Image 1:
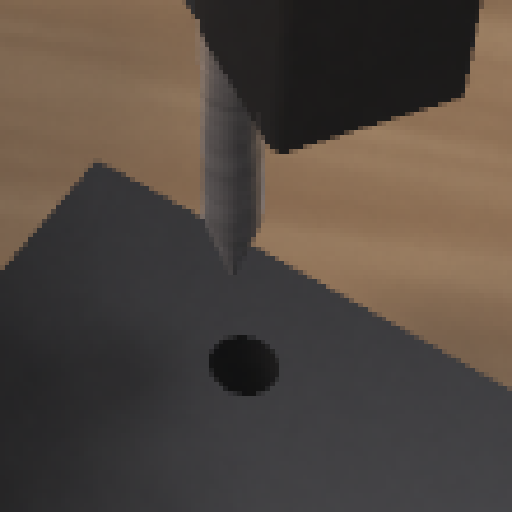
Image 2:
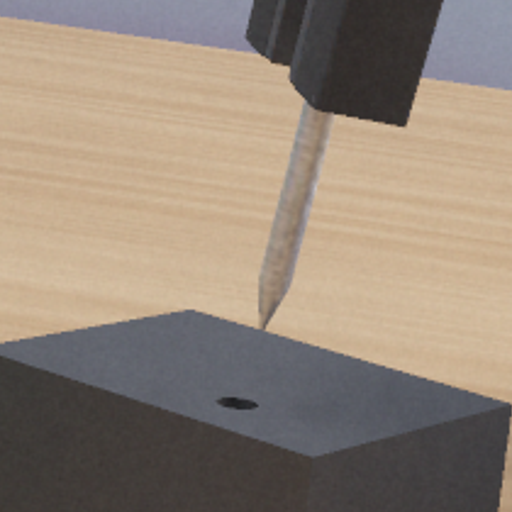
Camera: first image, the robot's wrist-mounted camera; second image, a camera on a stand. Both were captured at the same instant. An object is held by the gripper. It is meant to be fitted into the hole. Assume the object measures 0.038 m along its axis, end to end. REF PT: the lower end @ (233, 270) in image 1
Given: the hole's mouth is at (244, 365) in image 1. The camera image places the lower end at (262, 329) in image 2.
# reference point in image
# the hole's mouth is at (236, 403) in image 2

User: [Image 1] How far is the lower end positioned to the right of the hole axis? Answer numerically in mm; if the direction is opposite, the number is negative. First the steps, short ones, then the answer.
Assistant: Lower end at (233, 270), hole at (244, 365)
Gap along the axis ≈ 8.8 mm
Pushed straight in, it lands at (215, 349)
Its miss has a component of 32.1 px to the left
Scale that way ≈ 15.34 px/mm
Offset = 32.1 / 15.34 = 2.1 mm
=> -2.1

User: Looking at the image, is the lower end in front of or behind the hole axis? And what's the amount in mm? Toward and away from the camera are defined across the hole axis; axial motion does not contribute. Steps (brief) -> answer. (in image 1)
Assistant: Image 1: lower end at (233, 270), hole at (244, 365)
Image 2: lower end at (262, 329), hole at (236, 403)
Let g be the gap along the axis, d the offset away from image 1's camera, and s the offset to the right in image 1
s ≈ -2.1 mm
In image 1 it looks 5.4 mm out along the axis: 0.56 g + 0.83 d + 0.01 s = 5.4
In image 2 it looks 8.2 mm out along the axis: 0.96 g - 0.25 d + 0.08 s = 8.2
Solving: g = 8.9 mm, d = 0.6 mm
=> 0.6 mm behind

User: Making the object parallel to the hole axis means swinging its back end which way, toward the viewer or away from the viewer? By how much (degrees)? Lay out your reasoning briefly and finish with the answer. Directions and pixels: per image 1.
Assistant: If it were straight, the object would be seen about 37° from end-on
It's seen about 38° from end-on
Its back end leans 38 - 37 = 1° away from the viewer, so its lower end points toward the viewer
=> 1° toward

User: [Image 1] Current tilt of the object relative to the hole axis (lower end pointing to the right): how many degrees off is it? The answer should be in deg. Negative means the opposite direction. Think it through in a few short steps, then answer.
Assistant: Lower end at (233, 270)
10 mm back along its center line: (233, 162)
If it were straight, that would be at (258, 168)
The difference has a component of 25.8 px to the left
At about 17.54 px/mm, that's 25.8 / 17.54 = 1.5 mm
Its back end leans asin(1.5 / 10) = 9° that way, so its lower end points to the right
=> 9
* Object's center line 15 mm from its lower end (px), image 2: (296, 197)
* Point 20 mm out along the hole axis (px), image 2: (257, 223)
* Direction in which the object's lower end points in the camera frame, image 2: [-0.25, 0.93, 0.26]
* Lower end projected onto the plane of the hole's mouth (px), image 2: (253, 408)

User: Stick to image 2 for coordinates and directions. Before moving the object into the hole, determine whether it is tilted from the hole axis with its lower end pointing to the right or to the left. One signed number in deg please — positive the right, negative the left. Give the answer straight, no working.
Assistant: -8

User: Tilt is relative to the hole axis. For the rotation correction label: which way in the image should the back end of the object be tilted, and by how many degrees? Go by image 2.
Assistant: Left, 8°
